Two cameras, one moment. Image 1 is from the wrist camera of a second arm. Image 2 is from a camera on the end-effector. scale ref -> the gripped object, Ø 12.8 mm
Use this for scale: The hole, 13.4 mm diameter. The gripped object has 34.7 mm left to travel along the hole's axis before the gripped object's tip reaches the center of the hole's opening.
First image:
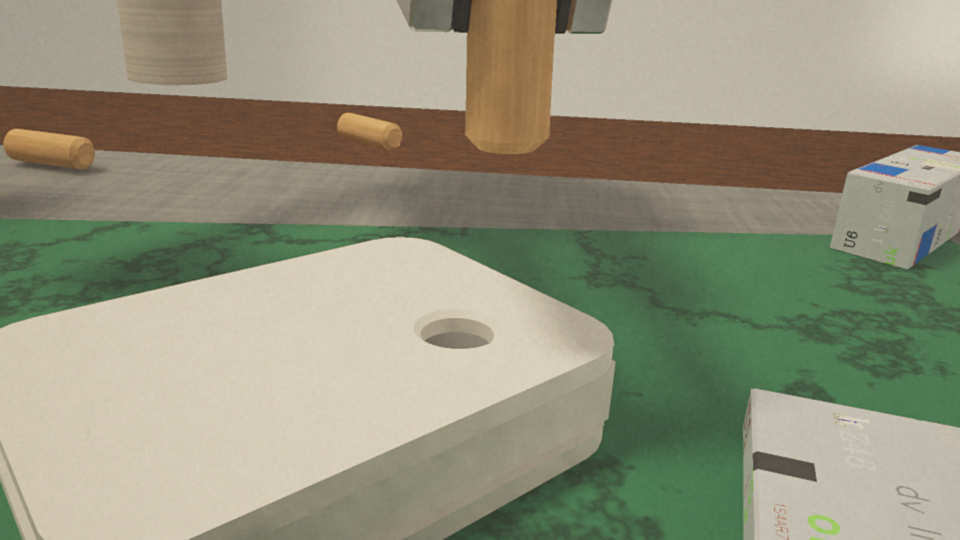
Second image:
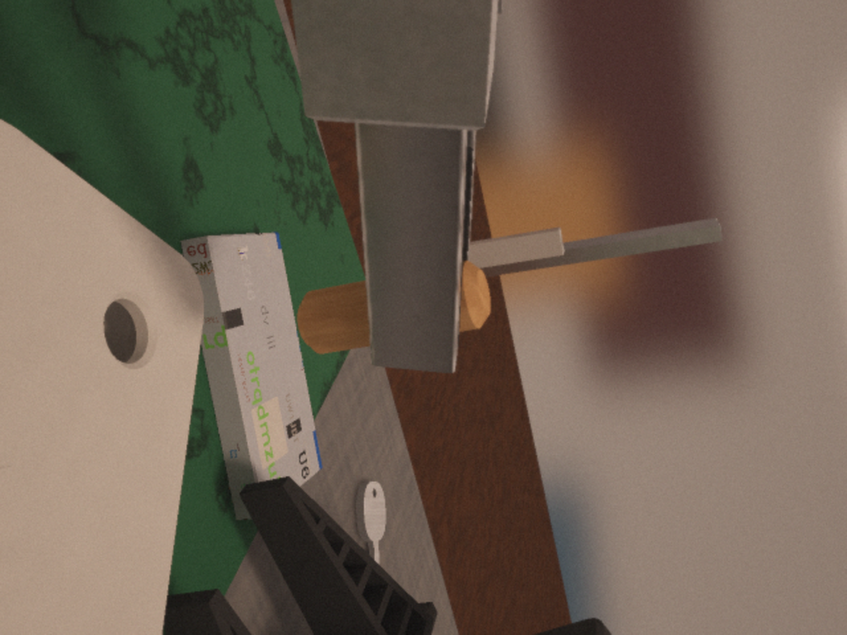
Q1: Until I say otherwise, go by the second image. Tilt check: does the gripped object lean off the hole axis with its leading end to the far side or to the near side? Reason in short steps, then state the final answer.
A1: Leading end at [308, 323]
30 mm back along its center line: [449, 298]
If it were straight, that would be at [451, 302]
The difference has a component of 1.2 px to the near side
At about 1.31 px/mm, that's 1.2 / 1.31 = 0.9 mm
Its tail end leans asin(0.9 / 30) = 2° that way, so its leading end points to the far side
Final answer: Far side
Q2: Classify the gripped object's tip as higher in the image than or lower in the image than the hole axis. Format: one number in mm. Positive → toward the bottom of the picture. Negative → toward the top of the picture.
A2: 4.0
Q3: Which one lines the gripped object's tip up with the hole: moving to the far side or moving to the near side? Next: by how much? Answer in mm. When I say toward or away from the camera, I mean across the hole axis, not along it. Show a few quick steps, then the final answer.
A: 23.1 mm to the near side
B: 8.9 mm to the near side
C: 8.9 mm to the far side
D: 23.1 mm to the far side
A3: The second image: leading end at [308, 323], hole at [131, 330]
The first image: leading end at [506, 148], hole at [457, 327]
Let g be the gap along the axis, d the offset away from the second image's camera, and s the offset downward in the second image
s ≈ 4.0 mm
In the second image it looks 32.6 mm out along the axis: 0.78 g + 0.62 d - 0.01 s = 32.6
In the first image it looks 6.6 mm across the axis (right is positive): 0.92 d - 0.39 s = 6.6
Solving: g = 34.8 mm, d = 8.9 mm
Final answer: B
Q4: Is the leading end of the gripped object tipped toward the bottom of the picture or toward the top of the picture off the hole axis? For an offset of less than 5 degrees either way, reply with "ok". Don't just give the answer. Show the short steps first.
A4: Leading end at [308, 323]
30 mm back along its center line: [449, 298]
If it were straight, that would be at [451, 302]
The difference has a component of 4.5 px toward the top of the picture
At about 5.31 px/mm, that's 4.5 / 5.31 = 0.8 mm
Its tail end leans asin(0.8 / 30) = 2° that way, so its leading end points toward the bottom of the picture
Final answer: ok
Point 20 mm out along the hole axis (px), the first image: [461, 222]
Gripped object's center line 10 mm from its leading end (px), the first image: [508, 81]
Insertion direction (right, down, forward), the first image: [-0.04, 0.92, 0.38]
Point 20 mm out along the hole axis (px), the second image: [217, 317]
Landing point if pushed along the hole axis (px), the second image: [162, 344]
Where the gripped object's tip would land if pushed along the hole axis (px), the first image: [495, 348]
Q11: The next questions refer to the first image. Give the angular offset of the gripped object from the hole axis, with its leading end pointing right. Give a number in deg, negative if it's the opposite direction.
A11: 1
